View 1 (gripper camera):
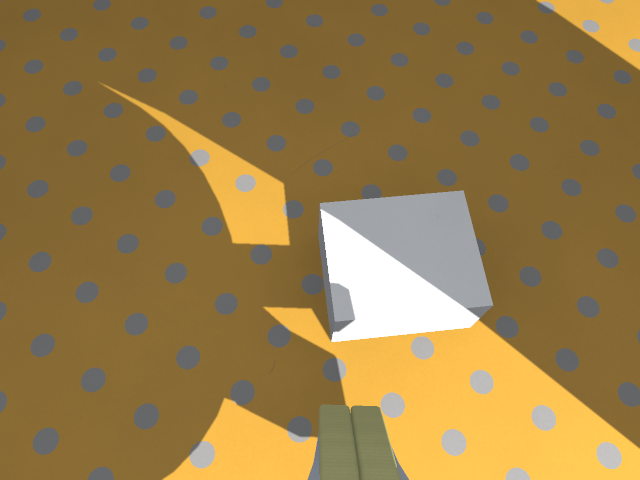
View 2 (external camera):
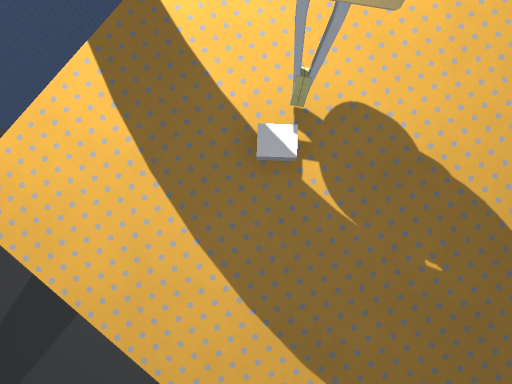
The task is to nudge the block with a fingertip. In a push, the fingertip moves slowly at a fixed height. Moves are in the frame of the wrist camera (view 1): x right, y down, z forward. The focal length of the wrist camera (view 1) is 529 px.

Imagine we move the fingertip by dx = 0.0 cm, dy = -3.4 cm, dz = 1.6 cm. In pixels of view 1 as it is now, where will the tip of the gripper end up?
(344, 291)

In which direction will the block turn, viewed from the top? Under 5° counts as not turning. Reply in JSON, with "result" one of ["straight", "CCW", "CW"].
{"result": "CW"}
